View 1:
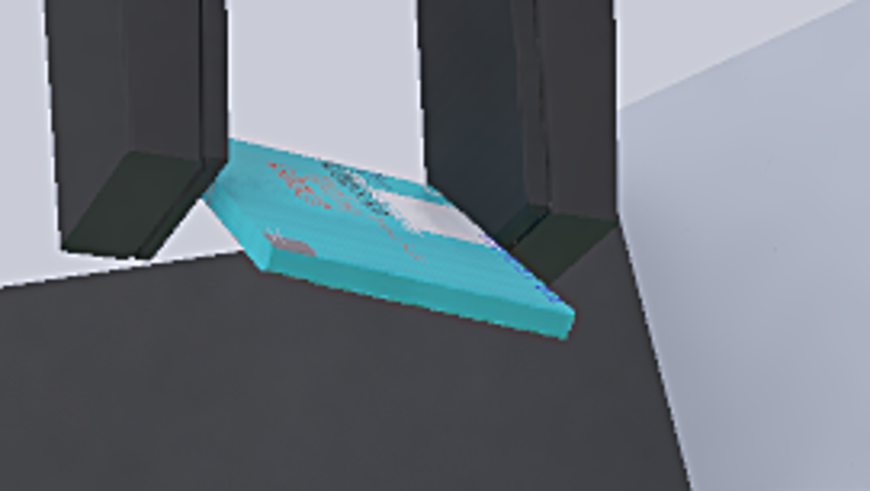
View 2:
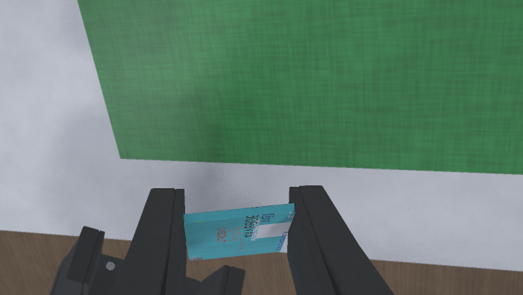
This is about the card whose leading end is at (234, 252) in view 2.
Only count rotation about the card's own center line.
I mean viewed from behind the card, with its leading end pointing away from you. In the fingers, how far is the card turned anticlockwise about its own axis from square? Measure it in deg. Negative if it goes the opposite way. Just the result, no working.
5
